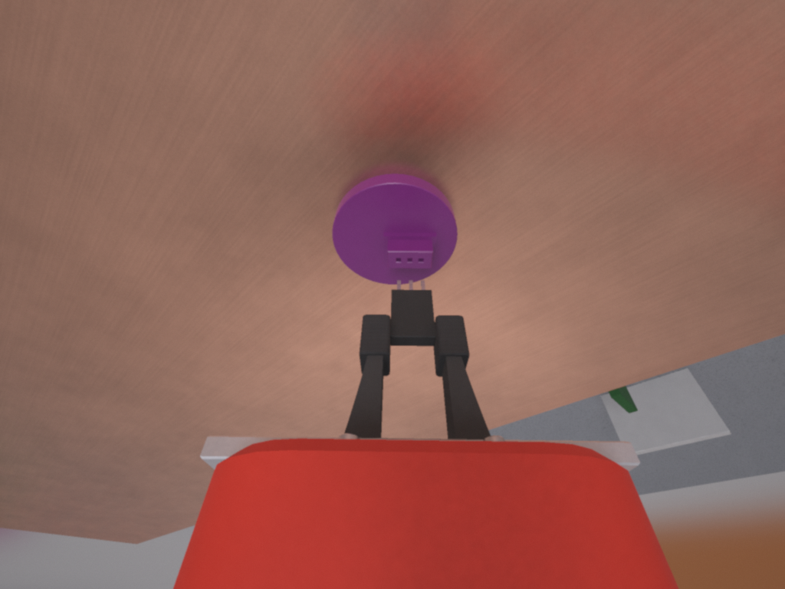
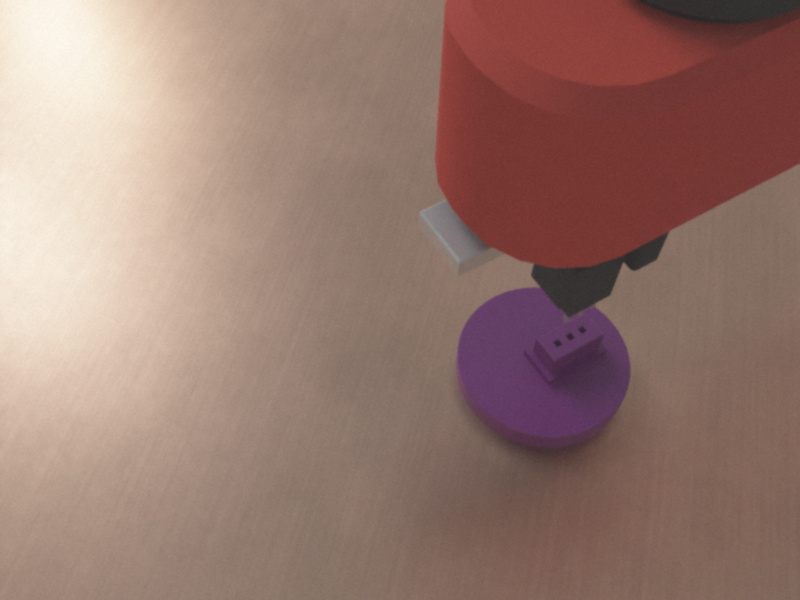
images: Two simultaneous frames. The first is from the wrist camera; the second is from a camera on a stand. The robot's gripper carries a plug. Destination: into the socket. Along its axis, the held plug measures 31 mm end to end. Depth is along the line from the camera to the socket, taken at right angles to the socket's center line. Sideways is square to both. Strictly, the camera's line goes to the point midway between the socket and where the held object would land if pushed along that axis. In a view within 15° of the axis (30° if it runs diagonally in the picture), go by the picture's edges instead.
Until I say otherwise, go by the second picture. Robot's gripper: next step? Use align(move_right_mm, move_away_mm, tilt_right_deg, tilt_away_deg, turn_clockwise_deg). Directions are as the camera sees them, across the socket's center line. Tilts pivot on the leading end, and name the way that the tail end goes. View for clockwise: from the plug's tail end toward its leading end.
align(-0.1, -0.1, 0, 0, 0)
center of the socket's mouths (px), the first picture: [409, 260]
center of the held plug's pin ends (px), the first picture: [410, 281]
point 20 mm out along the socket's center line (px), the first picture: [410, 292]
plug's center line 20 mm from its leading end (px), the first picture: [411, 317]
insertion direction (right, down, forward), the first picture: [0.01, -0.72, 0.69]
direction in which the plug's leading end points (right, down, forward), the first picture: [0.01, -0.72, 0.69]
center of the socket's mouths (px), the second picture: [570, 336]
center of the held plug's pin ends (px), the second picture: [578, 313]
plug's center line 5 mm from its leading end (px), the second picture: [581, 304]
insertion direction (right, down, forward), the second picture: [-0.02, 0.57, 0.82]
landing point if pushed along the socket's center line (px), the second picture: [570, 336]
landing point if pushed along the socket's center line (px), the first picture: [410, 260]
